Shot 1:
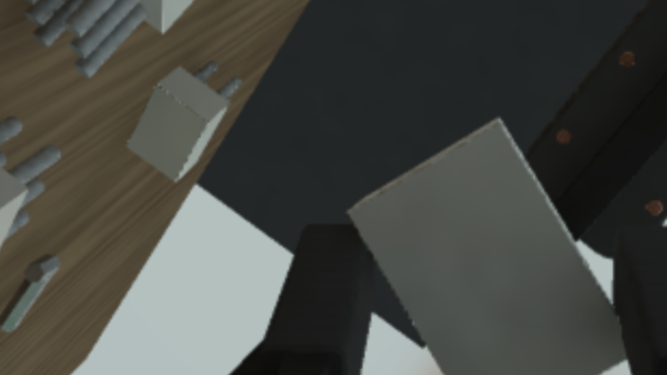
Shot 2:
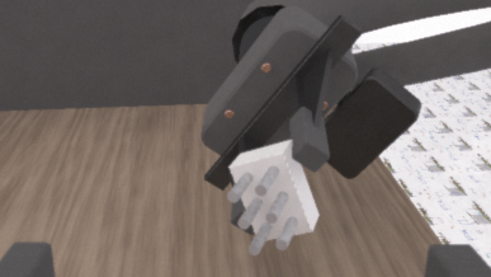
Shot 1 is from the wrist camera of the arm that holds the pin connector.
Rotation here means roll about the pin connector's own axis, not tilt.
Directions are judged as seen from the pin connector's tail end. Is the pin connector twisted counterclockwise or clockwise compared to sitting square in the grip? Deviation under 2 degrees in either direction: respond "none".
counterclockwise
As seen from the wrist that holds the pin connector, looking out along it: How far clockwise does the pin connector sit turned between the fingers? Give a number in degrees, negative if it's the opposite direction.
-30.8
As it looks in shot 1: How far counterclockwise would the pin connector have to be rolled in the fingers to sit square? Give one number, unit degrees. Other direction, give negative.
-30.8
